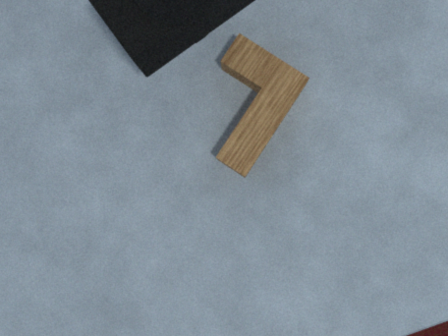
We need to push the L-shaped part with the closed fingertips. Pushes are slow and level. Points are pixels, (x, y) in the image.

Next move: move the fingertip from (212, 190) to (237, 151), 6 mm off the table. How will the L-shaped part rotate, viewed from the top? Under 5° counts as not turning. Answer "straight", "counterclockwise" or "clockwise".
straight
